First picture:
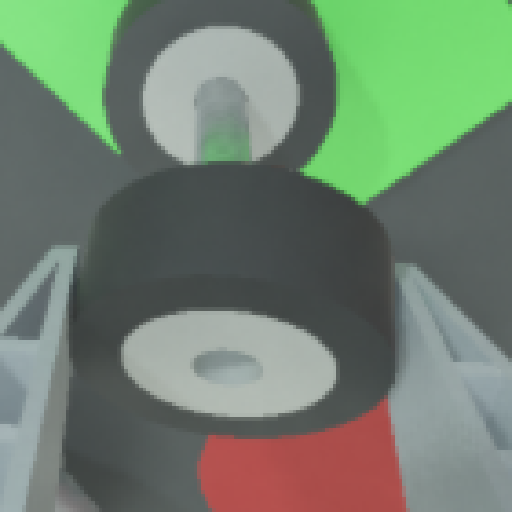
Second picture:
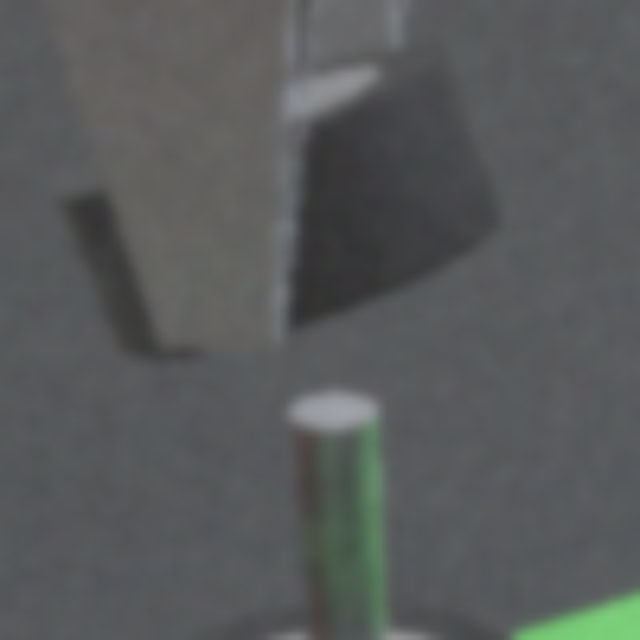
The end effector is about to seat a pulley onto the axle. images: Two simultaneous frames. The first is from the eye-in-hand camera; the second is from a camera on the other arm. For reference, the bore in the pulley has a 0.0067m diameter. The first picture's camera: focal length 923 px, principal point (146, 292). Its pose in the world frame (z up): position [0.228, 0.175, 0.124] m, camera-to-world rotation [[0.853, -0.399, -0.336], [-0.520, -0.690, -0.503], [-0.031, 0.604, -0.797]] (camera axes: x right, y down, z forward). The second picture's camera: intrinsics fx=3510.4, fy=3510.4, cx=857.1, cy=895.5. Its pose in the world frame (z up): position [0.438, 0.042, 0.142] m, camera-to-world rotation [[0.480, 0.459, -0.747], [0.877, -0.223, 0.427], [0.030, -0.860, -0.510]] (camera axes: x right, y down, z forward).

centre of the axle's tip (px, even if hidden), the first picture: (227, 195)
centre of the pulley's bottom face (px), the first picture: (238, 256)
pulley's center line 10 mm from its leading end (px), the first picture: (229, 342)
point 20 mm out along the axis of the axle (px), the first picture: (235, 309)
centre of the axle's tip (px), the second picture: (333, 411)
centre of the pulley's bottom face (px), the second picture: (312, 284)
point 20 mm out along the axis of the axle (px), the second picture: (320, 152)
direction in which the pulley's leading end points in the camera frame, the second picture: [0.30, 0.87, 0.38]
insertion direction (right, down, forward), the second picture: [-0.03, 0.86, 0.51]
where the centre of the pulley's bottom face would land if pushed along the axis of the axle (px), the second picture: (319, 414)
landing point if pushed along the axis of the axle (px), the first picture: (233, 202)
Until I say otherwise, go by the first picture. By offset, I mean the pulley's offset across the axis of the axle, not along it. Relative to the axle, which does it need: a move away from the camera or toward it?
toward
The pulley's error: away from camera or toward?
Away from the camera.
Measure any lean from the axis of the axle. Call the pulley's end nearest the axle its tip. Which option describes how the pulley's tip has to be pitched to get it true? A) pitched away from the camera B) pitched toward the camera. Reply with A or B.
A
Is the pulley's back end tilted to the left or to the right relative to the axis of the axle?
left
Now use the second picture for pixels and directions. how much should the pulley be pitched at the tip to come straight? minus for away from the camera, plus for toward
-10°
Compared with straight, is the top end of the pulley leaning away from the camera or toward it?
Away
